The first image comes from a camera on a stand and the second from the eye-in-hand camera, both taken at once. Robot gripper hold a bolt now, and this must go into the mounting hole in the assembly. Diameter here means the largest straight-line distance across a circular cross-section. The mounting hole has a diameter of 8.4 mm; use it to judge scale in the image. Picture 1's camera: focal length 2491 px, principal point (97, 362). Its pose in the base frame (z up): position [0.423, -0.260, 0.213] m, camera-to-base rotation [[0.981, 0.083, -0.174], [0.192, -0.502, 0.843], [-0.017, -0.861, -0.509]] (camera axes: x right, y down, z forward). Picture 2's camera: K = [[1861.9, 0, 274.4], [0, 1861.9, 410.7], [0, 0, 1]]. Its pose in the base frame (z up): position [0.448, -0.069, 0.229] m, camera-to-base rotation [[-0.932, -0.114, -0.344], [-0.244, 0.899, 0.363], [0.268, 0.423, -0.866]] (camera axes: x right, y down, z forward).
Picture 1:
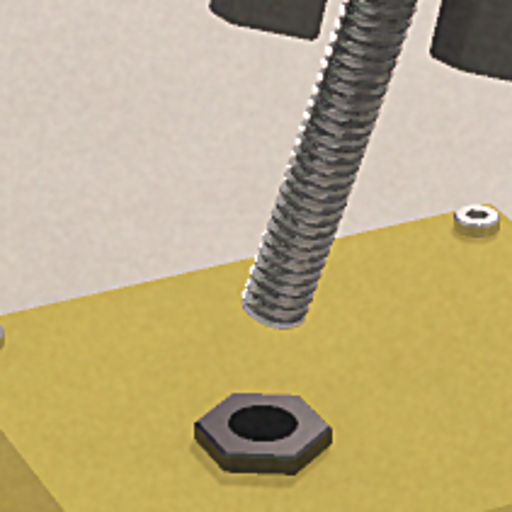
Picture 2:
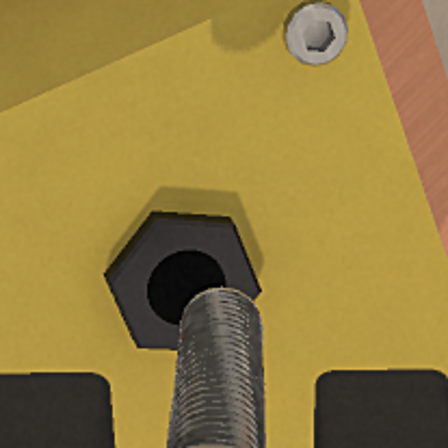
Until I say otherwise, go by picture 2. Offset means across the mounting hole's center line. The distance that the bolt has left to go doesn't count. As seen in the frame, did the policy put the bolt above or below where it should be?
Above
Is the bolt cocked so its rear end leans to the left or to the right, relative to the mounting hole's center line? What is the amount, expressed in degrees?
Left, 14.7°
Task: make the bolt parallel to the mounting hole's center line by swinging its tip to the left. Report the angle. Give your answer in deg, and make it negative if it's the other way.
14.7
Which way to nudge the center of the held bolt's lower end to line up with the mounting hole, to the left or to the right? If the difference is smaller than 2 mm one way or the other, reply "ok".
ok
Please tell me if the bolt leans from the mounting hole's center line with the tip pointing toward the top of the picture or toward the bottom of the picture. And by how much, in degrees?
Down, 5.1°
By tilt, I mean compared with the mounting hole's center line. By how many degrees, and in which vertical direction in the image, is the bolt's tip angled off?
5.1° down
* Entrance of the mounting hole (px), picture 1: (263, 423)
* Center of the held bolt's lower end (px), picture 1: (272, 311)
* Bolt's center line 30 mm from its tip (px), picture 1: (350, 89)
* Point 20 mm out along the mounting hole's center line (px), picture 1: (265, 277)
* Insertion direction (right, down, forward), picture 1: [0.02, 0.86, 0.51]
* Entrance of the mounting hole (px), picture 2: (186, 288)
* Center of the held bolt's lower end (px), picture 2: (221, 325)
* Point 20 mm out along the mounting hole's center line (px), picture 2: (234, 365)
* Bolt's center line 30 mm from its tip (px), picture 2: (216, 442)
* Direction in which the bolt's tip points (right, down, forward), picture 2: [-0.01, -0.36, 0.93]
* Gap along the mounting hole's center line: 17.1 mm
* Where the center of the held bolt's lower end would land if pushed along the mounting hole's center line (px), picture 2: (181, 261)
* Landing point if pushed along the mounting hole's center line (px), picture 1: (270, 436)
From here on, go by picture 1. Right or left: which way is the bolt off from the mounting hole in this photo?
It's off to the right.
